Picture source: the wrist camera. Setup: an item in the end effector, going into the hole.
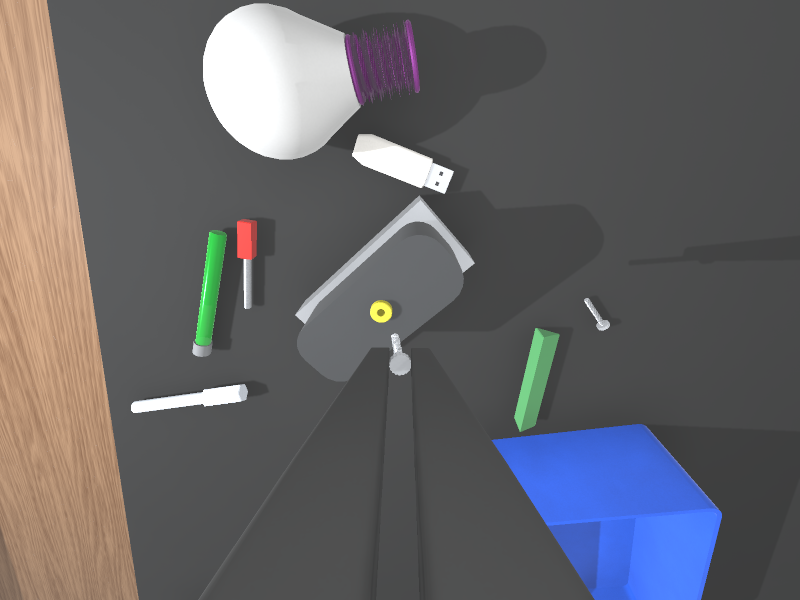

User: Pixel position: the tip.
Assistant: (395, 336)
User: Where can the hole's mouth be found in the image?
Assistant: (381, 313)
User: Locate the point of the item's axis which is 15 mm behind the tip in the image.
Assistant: (398, 354)
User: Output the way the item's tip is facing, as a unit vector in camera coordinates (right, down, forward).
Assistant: [-0.09, -0.30, 0.95]
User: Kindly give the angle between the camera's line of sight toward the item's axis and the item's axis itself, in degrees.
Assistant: 24°
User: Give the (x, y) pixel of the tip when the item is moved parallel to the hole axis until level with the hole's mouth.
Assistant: (397, 310)
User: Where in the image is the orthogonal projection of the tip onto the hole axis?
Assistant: (376, 340)
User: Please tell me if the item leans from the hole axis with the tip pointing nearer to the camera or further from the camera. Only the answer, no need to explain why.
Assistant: further
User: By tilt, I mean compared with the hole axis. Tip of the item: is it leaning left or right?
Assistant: Left.
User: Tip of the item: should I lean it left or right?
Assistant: Right.
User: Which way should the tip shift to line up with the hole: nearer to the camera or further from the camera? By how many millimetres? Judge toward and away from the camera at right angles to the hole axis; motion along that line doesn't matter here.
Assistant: further, 2.4 mm
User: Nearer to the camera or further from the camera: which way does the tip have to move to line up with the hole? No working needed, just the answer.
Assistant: further
